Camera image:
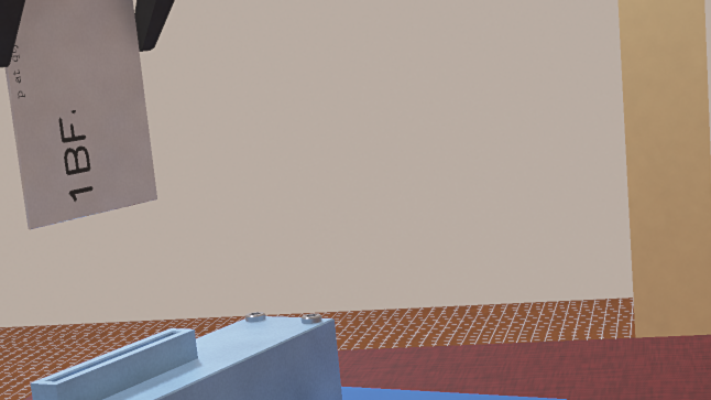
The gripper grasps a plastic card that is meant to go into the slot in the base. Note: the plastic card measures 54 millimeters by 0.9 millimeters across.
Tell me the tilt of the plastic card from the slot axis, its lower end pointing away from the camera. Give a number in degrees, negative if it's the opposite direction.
-0.6
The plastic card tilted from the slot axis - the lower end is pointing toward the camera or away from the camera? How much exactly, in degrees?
Toward, 0.6°
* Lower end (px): (96, 213)
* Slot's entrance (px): (117, 354)
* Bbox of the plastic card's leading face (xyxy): [31, 200, 154, 228]
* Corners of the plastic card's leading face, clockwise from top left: (31, 228), (152, 200), (154, 200), (34, 228)
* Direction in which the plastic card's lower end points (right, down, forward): [0.08, 0.97, 0.21]
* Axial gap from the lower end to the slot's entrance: 41.0 mm
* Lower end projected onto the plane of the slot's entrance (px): (116, 354)
